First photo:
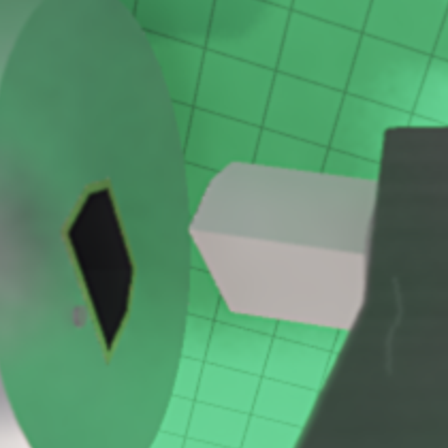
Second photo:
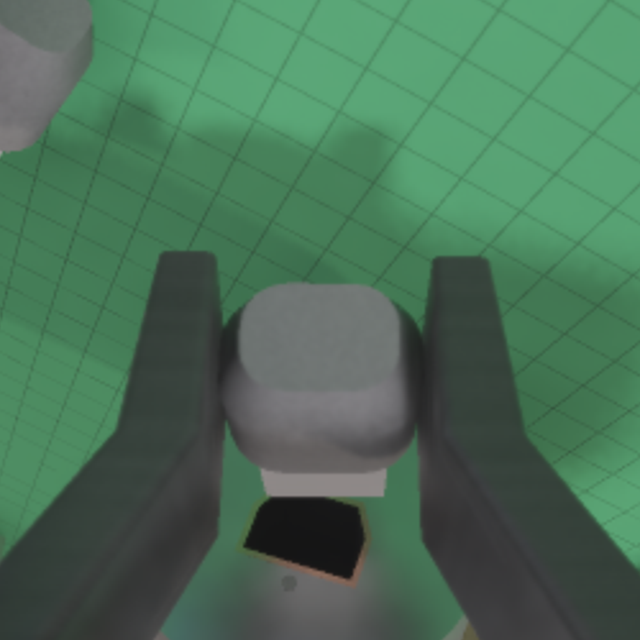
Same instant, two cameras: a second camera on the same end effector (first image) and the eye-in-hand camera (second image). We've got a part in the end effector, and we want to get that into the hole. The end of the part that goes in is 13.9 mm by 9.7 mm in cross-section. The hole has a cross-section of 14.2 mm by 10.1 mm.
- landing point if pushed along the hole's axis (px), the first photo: (122, 232)
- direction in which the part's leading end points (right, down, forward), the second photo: [-0.01, 0.38, 0.92]
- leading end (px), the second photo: (325, 458)
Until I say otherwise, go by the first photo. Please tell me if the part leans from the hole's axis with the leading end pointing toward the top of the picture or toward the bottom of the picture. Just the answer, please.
up
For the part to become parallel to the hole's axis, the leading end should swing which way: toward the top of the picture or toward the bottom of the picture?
down
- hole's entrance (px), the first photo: (105, 261)
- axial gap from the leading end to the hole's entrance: 10.2 mm
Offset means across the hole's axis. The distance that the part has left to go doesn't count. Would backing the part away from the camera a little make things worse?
Yes
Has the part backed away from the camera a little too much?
Yes
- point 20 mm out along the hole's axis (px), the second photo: (308, 453)
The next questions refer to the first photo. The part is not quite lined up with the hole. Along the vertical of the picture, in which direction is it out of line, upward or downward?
Upward
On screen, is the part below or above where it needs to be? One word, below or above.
above
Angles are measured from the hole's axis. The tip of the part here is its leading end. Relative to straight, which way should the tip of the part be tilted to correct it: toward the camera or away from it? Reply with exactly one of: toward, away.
toward
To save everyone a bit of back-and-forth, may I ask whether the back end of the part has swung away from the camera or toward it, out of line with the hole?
Toward
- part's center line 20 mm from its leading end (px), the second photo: (322, 399)
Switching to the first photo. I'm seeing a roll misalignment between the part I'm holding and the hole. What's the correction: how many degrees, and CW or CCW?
17.5° CW
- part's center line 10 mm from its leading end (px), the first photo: (324, 245)
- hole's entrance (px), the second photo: (309, 529)
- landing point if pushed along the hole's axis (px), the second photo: (324, 496)
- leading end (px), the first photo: (226, 231)
